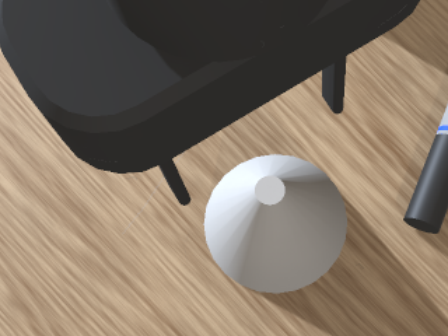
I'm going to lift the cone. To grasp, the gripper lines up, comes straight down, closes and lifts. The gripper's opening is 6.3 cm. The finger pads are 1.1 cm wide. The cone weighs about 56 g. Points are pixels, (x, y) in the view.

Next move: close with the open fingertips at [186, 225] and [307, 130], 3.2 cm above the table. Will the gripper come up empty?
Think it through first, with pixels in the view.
Way in: clear.
The fingers overlap it by 1.2 cm from their tips.
They meet a corner or a slope.
That's too steep for friction to hold.
Answer: Yes
